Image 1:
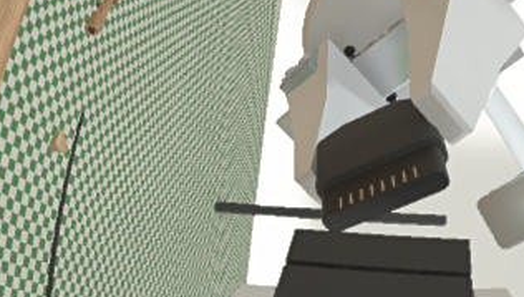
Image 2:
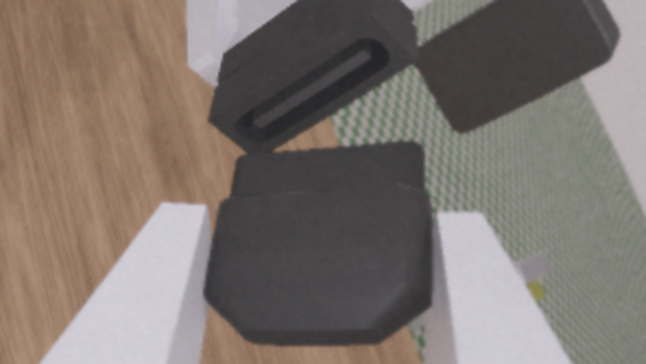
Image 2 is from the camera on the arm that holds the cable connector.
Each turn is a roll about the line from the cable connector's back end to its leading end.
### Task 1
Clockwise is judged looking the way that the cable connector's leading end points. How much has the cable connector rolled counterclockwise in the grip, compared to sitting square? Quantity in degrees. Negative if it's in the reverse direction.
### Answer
15

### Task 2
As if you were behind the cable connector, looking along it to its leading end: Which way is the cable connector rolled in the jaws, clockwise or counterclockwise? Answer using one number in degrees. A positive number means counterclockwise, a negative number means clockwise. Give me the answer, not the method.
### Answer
15

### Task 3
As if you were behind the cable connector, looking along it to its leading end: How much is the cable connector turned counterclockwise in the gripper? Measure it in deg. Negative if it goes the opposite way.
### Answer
15

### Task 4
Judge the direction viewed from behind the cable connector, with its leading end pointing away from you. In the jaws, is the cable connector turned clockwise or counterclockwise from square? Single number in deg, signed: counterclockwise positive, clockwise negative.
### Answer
15
